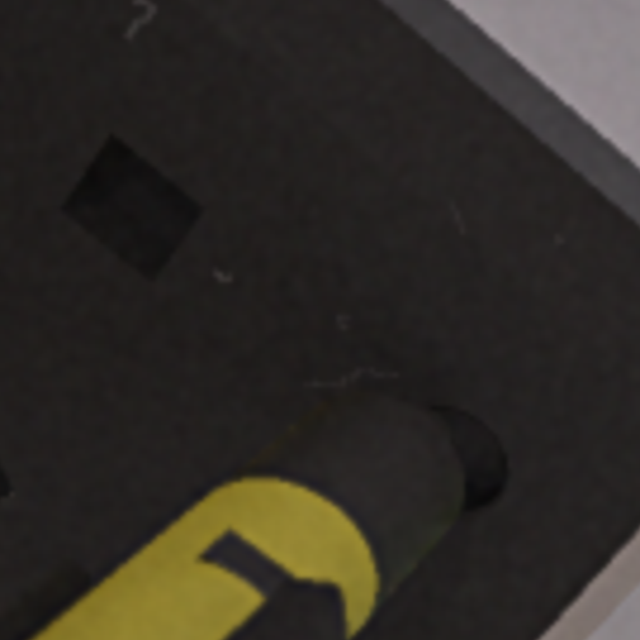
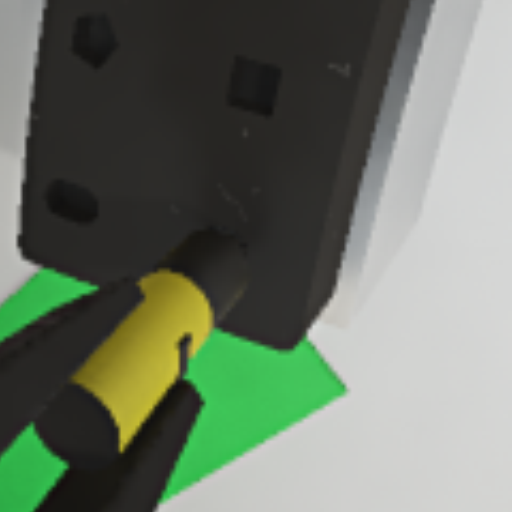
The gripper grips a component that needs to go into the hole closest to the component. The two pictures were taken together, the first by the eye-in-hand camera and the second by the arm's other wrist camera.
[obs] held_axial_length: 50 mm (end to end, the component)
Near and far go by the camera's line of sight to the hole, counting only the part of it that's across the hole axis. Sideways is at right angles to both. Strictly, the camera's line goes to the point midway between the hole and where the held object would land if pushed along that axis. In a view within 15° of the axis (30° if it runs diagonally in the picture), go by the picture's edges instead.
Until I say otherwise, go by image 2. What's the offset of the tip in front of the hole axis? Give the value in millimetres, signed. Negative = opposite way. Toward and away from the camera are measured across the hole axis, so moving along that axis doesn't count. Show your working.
Image 2: tip at (224, 253), hole at (220, 253)
Image 1: tip at (408, 443), hole at (448, 463)
Let g be the gap along the axis, d the offset away from image 2's camera, and s the offset downward in image 2
s ≈ 0.5 mm
In image 2 it looks -0.5 mm out along the axis: 0.53 g + 0.85 d = -0.5
In image 1 it looks -2.9 mm across the axis (down is positive): 0.89 d + 0.46 s = -2.9
Solving: g = 4.7 mm, d = -3.5 mm
Answer: 3.5
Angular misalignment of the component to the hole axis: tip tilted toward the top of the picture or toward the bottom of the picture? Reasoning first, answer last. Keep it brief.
Tip at (224, 253)
50 mm back along its center line: (74, 425)
If it were straight, that would be at (65, 410)
The difference has a component of 16.9 px toward the bottom of the picture
At about 8.67 px/mm, that's 16.9 / 8.67 = 1.9 mm
Its back end leans asin(1.9 / 50) = 2° that way, so its tip points toward the top of the picture
Answer: Up
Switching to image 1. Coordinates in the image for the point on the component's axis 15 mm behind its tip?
(320, 528)
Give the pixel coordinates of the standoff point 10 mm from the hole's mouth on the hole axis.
(391, 516)
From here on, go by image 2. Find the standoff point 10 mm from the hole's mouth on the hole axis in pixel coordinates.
(196, 276)
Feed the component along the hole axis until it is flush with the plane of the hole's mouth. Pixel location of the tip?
(236, 242)
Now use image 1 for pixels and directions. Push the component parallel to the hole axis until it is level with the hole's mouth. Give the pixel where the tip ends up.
(436, 420)
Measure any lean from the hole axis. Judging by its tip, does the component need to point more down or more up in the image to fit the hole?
down
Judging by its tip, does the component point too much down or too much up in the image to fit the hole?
up
